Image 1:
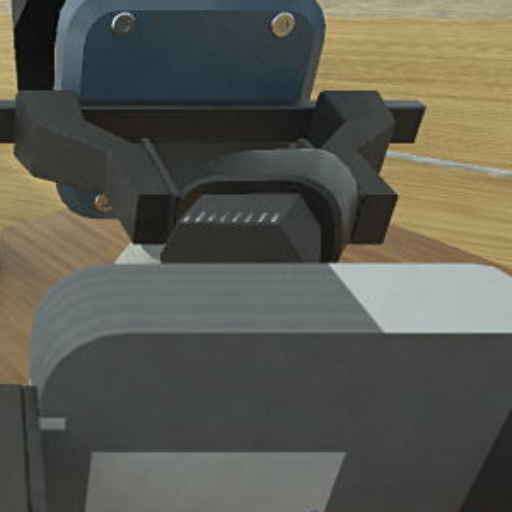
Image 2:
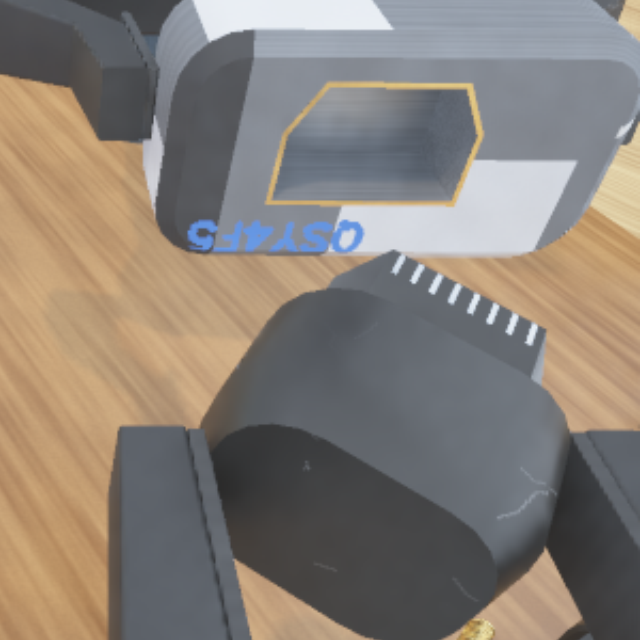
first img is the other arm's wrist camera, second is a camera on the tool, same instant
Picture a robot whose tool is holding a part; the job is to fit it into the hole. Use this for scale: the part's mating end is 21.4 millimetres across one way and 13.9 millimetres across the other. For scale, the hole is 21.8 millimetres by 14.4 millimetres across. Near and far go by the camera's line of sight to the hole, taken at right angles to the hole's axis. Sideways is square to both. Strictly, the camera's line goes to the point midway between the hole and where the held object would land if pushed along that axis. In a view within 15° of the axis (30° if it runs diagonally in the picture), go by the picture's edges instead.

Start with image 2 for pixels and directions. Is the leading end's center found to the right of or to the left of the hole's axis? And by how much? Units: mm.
left, 4.7 mm

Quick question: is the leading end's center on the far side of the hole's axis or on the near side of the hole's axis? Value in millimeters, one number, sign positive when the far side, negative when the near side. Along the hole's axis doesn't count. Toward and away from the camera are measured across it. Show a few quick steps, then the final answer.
Image 2: leading end at (427, 340), hole at (378, 147)
Image 1: leading end at (227, 266), hole at (278, 354)
Let g be the gap along the axis, d the offset away from image 2's camera, and s the offset to the right in image 2
s ≈ -4.7 mm
In image 2 it looks 18.5 mm out along the axis: 0.57 g + 0.82 d + 0.03 s = 18.5
In image 1 it looks 15.3 mm out along the axis: 0.62 g - 0.22 d + 0.75 s = 15.3
Solving: g = 30.8 mm, d = 1.3 mm
Final answer: 1.3

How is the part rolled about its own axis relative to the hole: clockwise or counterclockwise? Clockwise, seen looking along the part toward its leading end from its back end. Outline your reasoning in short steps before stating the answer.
Across its leading end, its midline runs from (327, 286) to (532, 397)
Matched to the hole, that would run from (319, 305) to (545, 379)
So it's rolled about 13° clockwise
Final answer: clockwise

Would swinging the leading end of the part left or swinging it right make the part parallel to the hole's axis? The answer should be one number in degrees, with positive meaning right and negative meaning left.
-23

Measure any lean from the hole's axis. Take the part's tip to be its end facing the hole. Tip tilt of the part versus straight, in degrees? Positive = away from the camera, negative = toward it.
+23°

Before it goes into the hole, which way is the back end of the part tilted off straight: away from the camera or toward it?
The back end is tilted 23° toward the camera.
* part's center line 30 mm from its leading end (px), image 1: (279, 195)
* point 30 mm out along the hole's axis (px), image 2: (469, 304)
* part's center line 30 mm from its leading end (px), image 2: (334, 536)
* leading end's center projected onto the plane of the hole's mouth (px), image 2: (344, 177)
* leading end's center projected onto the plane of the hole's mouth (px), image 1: (294, 381)
